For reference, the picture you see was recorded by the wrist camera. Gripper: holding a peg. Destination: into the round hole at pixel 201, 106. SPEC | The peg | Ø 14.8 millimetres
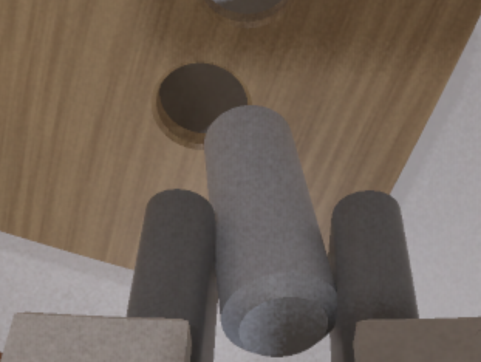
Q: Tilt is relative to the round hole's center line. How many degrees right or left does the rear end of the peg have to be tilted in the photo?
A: 8° left.

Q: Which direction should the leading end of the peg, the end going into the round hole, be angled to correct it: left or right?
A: right

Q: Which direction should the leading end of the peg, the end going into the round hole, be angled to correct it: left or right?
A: right

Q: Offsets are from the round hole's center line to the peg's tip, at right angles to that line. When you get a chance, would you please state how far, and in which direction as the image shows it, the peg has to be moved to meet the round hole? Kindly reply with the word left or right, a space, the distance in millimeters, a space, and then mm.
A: left 8.9 mm

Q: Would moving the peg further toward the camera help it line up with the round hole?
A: No

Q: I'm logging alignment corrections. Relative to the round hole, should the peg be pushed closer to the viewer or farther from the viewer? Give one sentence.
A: It should be pushed farther from the viewer.
